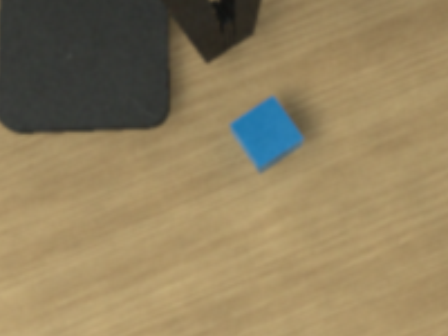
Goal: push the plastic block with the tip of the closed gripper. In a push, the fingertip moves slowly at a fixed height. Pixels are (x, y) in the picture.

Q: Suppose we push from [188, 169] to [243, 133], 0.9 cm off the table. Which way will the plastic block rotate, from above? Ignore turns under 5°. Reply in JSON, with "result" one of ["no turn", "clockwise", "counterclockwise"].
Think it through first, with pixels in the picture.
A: In the picture, it goes mostly right.
The center of mass is at [266, 135].
The push's line passes above the center of mass.
Pushing right, above the center of mass, turns it clockwise.
Answer: {"result": "clockwise"}
